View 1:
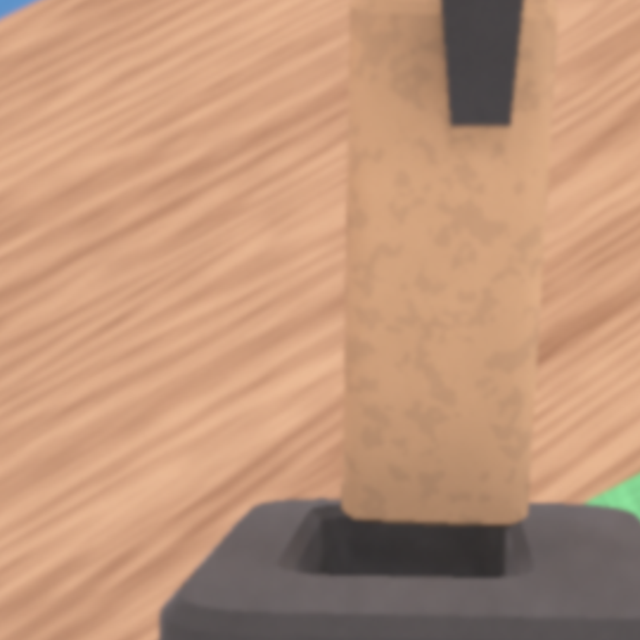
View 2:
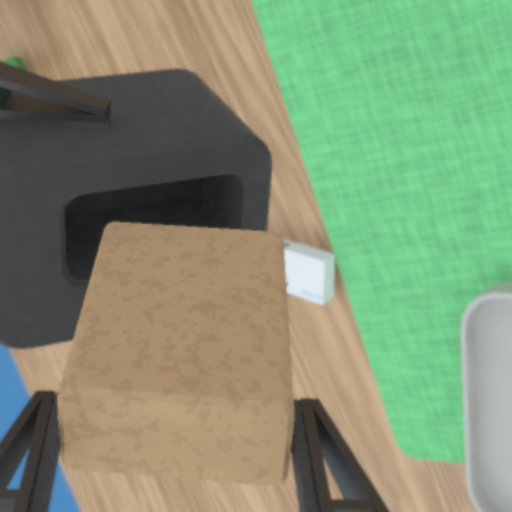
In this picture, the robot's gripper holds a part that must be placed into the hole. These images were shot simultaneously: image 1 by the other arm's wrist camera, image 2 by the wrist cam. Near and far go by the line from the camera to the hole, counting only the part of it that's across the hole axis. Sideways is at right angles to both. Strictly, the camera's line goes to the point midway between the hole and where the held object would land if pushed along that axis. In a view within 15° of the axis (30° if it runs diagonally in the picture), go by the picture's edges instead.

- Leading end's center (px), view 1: (437, 433)
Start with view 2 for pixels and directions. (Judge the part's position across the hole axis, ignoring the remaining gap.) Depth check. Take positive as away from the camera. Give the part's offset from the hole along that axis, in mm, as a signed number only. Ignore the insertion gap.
+4.0
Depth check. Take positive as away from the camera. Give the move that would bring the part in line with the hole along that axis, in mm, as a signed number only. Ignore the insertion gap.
-4.0
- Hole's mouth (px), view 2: (158, 229)
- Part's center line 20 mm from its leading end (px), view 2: (185, 325)
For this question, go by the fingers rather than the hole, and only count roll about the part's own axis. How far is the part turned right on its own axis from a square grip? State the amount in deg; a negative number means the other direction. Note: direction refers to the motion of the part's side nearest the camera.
0
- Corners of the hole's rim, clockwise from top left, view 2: (65, 199), (247, 174), (241, 255), (68, 285)
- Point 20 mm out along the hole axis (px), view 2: (191, 284)
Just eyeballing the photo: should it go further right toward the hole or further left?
It should go further left.
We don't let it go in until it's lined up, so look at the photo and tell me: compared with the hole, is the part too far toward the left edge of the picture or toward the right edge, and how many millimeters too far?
Toward the right edge, 2.5 mm
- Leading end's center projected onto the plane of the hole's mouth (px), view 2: (177, 236)
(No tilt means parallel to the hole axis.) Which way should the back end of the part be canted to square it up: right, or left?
It should be canted right.
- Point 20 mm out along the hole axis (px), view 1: (415, 324)
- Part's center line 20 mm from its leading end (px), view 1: (445, 244)
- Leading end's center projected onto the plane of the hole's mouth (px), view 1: (435, 529)
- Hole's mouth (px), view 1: (410, 535)
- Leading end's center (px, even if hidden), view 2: (192, 260)
